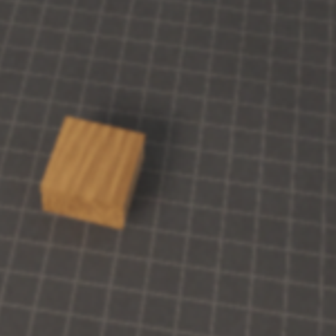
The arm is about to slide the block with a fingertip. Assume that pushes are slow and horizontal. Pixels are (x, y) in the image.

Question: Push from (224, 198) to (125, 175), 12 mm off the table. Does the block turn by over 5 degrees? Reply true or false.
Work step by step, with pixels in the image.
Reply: In the image, it goes mostly left.
The center of mass is at (94, 172). Projected to the push's height, it's at (94, 167).
The push's line passes through the center of mass.
Pushing left, through the center of mass, slides it with almost no turn.
Answer: false
